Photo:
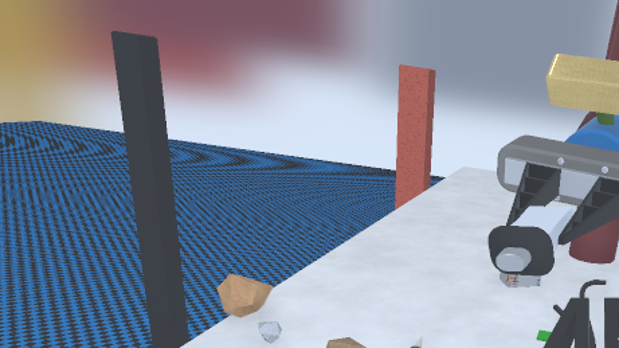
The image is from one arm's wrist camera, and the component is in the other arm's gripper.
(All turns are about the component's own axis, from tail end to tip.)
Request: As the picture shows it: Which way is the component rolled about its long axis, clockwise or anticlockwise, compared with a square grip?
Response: anticlockwise
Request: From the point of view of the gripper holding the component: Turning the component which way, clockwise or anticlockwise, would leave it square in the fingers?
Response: anticlockwise
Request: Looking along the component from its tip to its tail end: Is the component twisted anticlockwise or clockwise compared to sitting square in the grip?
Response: anticlockwise
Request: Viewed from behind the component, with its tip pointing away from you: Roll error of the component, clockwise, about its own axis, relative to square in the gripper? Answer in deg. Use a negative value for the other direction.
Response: 11.2
